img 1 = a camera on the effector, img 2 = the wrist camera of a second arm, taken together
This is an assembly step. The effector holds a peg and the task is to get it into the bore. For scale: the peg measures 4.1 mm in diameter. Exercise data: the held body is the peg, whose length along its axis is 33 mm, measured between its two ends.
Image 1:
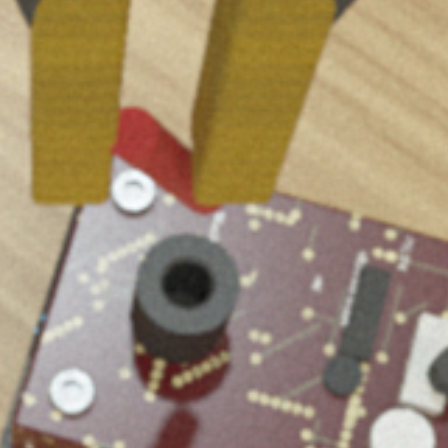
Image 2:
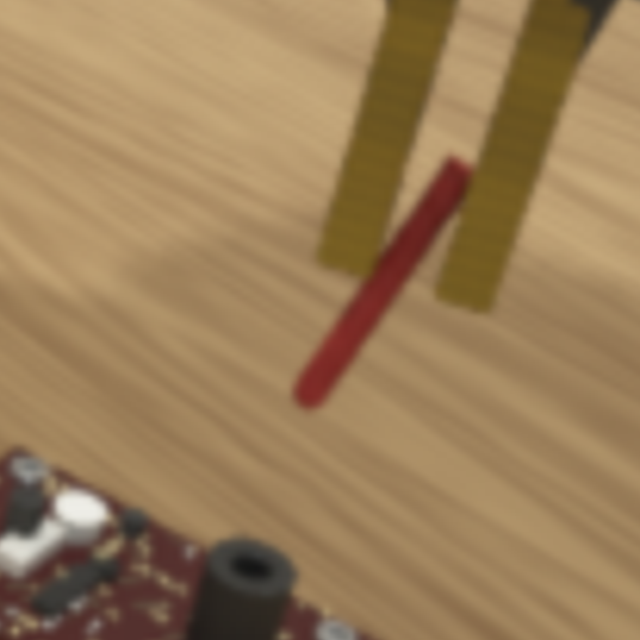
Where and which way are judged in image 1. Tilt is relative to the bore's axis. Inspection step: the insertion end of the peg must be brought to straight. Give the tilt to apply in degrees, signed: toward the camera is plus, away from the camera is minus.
15°
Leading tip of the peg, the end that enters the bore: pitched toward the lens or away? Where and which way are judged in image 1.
Away
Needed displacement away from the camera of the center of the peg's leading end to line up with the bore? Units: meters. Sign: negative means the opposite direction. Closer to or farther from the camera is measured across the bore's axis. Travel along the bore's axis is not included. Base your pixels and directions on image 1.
-0.0012
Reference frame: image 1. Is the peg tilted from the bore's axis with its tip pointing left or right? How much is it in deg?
Right, 12 degrees
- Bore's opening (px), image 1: (188, 282)
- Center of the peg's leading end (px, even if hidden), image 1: (208, 196)
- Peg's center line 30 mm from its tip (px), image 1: (138, 138)
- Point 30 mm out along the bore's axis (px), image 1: (216, 185)
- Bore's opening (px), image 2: (252, 565)
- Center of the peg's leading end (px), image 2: (300, 406)
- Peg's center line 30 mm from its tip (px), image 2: (451, 185)
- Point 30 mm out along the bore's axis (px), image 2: (316, 353)
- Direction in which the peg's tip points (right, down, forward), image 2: [-0.46, 0.76, 0.45]
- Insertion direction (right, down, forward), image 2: [-0.15, 0.80, 0.58]
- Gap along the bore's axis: 0.0237 m
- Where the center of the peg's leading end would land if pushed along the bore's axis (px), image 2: (250, 571)
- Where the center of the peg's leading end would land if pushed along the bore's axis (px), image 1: (187, 271)
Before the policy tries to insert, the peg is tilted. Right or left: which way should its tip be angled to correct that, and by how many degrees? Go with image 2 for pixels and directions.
Right, 16 degrees
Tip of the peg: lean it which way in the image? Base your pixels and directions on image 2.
Right
